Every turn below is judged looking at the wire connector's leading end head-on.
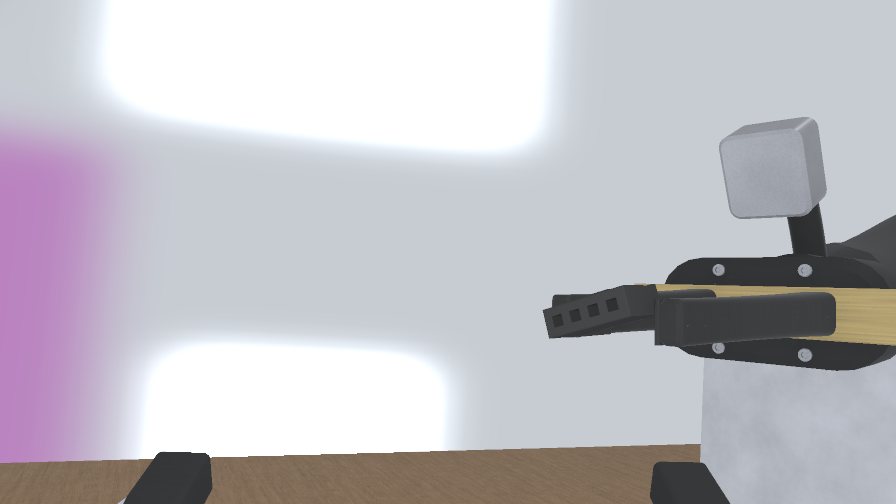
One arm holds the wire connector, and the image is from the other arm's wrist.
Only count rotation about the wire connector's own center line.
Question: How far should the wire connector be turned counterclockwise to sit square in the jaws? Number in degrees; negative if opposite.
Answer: -17
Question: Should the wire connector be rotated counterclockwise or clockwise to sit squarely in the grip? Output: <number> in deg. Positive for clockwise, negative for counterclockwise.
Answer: 17
